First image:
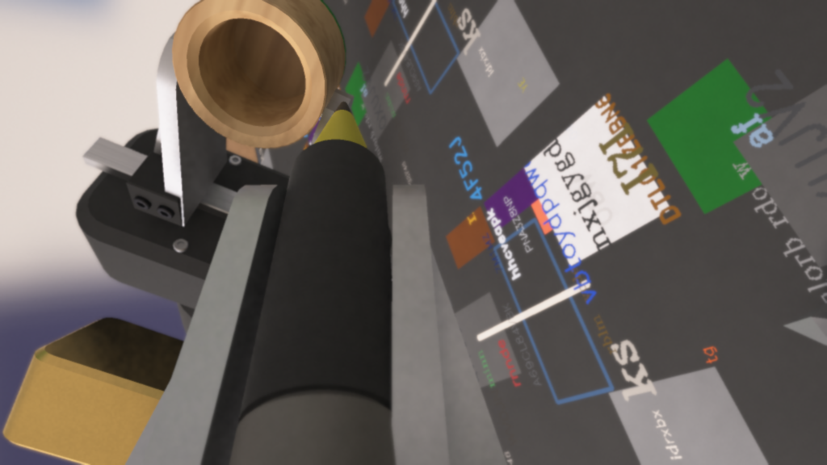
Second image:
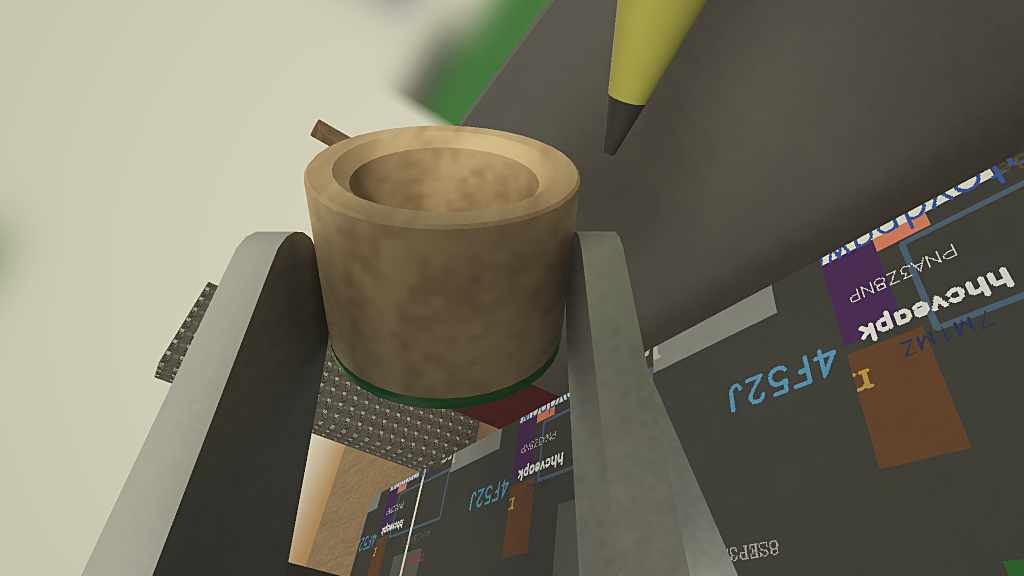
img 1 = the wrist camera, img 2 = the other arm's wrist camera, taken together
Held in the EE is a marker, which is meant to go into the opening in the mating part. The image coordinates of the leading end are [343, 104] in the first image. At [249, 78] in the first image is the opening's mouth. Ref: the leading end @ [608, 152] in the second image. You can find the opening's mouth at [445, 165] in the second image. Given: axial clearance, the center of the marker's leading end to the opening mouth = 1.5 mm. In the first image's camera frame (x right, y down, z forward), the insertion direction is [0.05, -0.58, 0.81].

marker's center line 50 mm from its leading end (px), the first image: [333, 251]
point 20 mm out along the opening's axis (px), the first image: [215, 109]
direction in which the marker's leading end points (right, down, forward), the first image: [-0.08, -0.67, 0.74]
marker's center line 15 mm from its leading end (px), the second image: [646, 40]
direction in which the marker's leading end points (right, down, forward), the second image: [-0.21, 0.80, 0.57]
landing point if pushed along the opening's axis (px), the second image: [607, 162]
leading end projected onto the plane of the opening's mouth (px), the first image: [344, 102]

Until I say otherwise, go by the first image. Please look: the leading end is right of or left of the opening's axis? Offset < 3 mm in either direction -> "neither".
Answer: right

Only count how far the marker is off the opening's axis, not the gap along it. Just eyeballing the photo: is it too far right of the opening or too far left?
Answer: It's too far right.

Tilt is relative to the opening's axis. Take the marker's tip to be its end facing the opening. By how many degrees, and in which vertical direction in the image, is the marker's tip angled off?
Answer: 6° up

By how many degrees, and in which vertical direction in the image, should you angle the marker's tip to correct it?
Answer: 6° down

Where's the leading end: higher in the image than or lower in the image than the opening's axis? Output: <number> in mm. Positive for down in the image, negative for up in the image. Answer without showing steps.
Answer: 5

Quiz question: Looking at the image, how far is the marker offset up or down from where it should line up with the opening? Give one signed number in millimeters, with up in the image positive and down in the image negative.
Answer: -5 mm

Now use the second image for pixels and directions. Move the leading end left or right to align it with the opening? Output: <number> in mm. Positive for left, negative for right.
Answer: 22

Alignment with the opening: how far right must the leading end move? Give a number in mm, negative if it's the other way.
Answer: -22

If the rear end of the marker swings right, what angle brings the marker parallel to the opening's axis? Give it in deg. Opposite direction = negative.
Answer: -10

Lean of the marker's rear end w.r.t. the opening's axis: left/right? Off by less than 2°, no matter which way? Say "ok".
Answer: right
